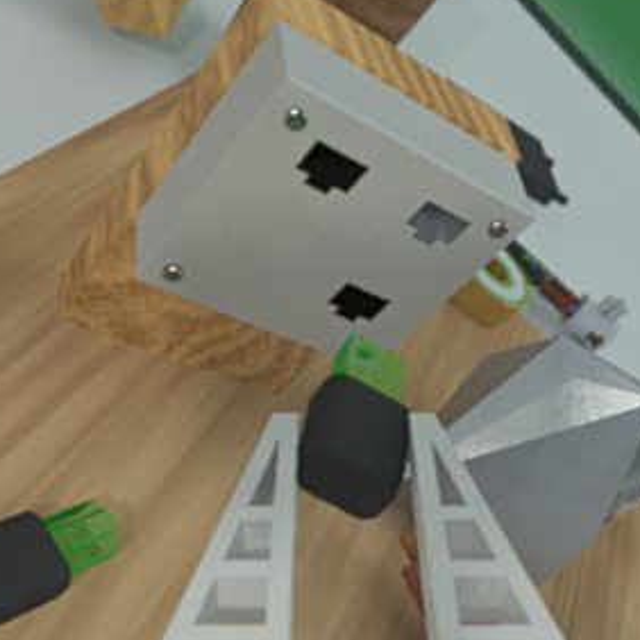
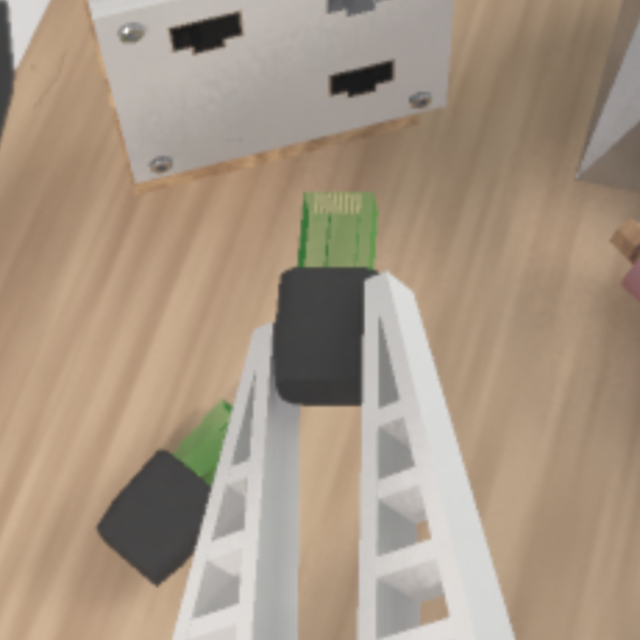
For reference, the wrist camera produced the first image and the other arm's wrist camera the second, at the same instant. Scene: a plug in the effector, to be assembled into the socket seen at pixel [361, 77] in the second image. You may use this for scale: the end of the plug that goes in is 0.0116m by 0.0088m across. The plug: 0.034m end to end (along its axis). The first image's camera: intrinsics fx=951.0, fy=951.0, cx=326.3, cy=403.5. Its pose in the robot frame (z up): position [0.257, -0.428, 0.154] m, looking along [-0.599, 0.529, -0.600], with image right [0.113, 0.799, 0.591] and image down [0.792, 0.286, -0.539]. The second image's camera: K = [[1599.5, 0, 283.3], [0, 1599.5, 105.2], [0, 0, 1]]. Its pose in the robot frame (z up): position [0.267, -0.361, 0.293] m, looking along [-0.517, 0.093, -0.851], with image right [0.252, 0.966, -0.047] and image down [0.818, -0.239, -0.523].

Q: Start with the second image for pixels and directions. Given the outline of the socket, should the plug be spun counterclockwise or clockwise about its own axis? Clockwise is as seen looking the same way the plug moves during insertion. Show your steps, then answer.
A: Across its tip, its midline runs from (306, 201) to (375, 200)
Matched to the socket, that would run from (306, 199) to (375, 202)
So it's rolled about 7° counterclockwise
Final answer: Clockwise

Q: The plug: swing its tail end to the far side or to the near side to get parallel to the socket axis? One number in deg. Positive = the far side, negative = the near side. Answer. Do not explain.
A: 4

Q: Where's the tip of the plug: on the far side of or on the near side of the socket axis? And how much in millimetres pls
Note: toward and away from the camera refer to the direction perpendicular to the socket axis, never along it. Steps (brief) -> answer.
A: The second image: tip at (341, 201), socket at (361, 77)
The first image: tip at (370, 357), socket at (359, 302)
Let g be the gap along the axis, d the offset away from the second image's camera, and s the offset to the right in the second image
s ≈ -10.2 mm
In the second image it looks 18.3 mm out along the axis: 0.86 g + 0.52 d + 0.01 s = 18.3
In the first image it looks 0.3 mm across the axis (right is positive): -0.6 d + 0.8 s = 0.3
Solving: g = 29.9 mm, d = -14.1 mm
Final answer: 14.1 mm to the near side

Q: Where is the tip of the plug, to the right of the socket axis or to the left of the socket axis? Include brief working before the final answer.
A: Tip at (341, 201), socket at (361, 77)
Gap along the axis ≈ 30.1 mm
Pushed straight in, it lands at (294, 56)
Its miss has a component of 56.5 px left
Scale that way ≈ 5.56 px/mm
Offset = 56.5 / 5.56 = 10.2 mm
Final answer: Left

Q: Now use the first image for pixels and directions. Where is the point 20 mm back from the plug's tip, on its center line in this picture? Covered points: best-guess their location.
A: (357, 428)

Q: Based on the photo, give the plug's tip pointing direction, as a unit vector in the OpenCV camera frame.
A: [0.15, -0.64, 0.75]

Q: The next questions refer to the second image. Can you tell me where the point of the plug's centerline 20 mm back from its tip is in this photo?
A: (332, 310)

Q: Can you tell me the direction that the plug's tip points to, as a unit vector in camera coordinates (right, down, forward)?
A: [0.09, -0.84, 0.53]

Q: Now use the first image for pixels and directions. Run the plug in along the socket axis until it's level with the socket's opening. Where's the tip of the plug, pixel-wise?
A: (350, 244)
